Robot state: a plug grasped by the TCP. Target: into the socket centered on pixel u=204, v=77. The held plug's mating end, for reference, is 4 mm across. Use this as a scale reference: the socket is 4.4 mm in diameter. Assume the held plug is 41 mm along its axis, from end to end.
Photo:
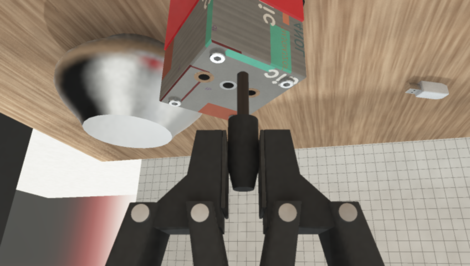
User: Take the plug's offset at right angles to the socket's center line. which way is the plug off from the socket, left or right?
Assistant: right
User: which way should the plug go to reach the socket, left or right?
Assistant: left
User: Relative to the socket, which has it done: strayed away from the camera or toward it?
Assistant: toward
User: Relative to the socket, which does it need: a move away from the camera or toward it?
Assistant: away
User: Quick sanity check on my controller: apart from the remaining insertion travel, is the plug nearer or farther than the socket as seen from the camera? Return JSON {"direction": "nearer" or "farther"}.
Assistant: {"direction": "nearer"}
